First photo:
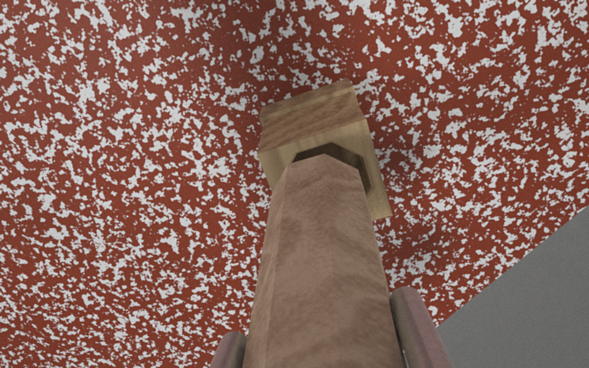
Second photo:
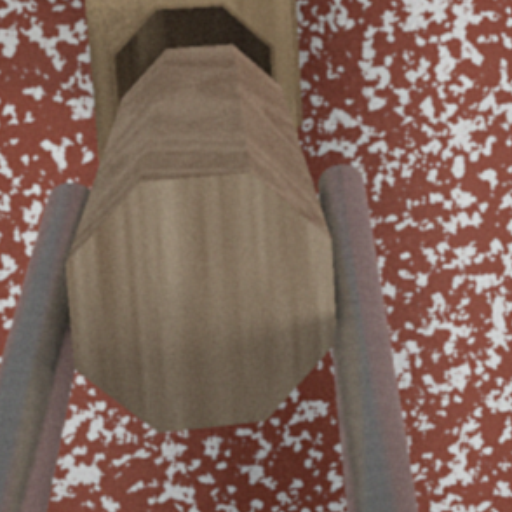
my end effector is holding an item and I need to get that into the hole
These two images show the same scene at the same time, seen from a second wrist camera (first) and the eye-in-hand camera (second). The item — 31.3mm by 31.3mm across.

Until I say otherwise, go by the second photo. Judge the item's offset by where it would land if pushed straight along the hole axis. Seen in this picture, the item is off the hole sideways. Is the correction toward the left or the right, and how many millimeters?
Toward the left, 3 mm
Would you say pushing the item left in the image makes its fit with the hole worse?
No
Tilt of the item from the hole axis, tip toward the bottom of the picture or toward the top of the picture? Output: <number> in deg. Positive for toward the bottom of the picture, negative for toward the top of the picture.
2
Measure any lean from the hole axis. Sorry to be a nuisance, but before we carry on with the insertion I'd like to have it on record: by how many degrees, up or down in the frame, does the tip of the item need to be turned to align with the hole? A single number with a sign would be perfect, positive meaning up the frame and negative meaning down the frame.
+2°
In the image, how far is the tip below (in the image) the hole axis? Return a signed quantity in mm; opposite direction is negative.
4
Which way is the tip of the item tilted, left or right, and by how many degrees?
Left, 3 degrees
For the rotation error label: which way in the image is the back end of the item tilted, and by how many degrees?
Right, 3°
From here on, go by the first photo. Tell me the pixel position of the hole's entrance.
(327, 185)
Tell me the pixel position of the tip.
(319, 197)
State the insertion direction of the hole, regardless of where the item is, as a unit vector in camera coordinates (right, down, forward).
[0.00, -0.43, 0.90]
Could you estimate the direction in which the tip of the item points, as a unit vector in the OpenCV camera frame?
[0.04, -0.48, 0.88]
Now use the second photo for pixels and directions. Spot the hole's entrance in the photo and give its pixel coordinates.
(194, 84)
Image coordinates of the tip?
(204, 123)
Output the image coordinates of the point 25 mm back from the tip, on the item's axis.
(204, 155)
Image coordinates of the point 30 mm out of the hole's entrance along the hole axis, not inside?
(184, 122)
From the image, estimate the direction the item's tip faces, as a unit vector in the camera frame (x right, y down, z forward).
[-0.15, -0.13, 0.98]
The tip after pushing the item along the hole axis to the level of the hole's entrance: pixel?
(208, 103)
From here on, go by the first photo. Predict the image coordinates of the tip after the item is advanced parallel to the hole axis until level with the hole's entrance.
(317, 178)
